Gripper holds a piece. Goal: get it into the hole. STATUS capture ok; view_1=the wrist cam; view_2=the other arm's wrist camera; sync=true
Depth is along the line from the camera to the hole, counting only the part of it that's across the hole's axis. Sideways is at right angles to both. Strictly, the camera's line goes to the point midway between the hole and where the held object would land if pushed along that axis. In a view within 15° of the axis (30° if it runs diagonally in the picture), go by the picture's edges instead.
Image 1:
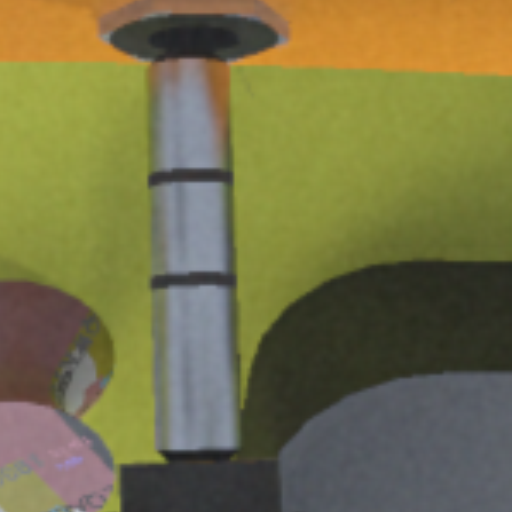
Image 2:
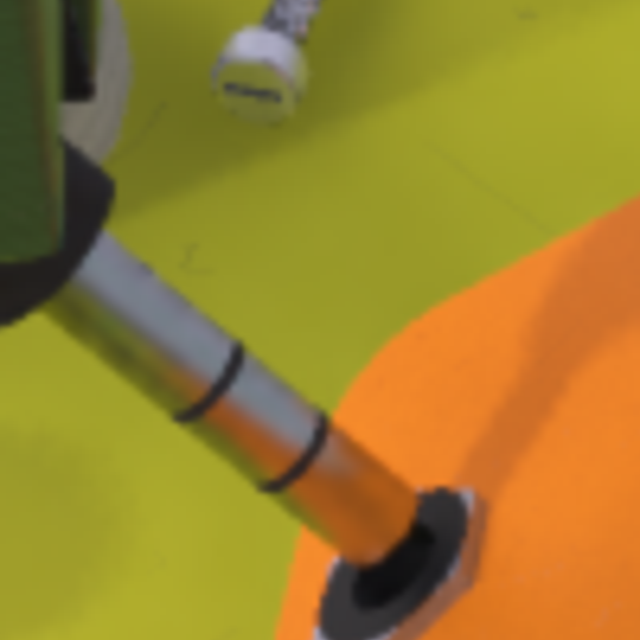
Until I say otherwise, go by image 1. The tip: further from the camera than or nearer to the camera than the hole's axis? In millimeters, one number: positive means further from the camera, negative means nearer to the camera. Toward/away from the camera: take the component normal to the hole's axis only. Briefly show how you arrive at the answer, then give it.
Image 1: tip at [187, 56], hole at [194, 39]
Image 2: tip at [392, 534], hole at [392, 567]
Let g be the gap along the axis, d the offset away from image 1's camera, and s the offset to the right in image 1
s ≈ -0.6 mm
In image 1 it looks 1.3 mm out along the axis: 0.96 g + 0.29 d = 1.3
In image 2 it looks -1.6 mm across the axis (down is positive): 0.84 d + 0.53 s = -1.6
Solving: g = 1.8 mm, d = -1.5 mm
Answer: -1.5
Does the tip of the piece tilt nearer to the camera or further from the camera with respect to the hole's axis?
Nearer
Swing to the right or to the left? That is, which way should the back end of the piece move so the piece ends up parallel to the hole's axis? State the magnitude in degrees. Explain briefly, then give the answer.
Tip at [187, 56]
30 mm back along its center line: [199, 461]
If it were straight, that would be at [191, 461]
The difference has a component of 7.8 px to the right
At about 13.84 px/mm, that's 7.8 / 13.84 = 0.6 mm
Its back end leans asin(0.6 / 30) = 1° that way, so its tip points to the left
Answer: Left, 1 degree
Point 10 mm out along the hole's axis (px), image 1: [195, 167]
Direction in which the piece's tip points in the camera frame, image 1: [-0.03, -1.00, 0.01]
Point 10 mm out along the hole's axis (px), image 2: [288, 472]
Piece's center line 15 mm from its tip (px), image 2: [224, 396]
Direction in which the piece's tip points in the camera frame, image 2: [0.64, 0.53, 0.56]
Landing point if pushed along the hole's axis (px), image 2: [410, 551]
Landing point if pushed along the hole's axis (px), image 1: [186, 33]
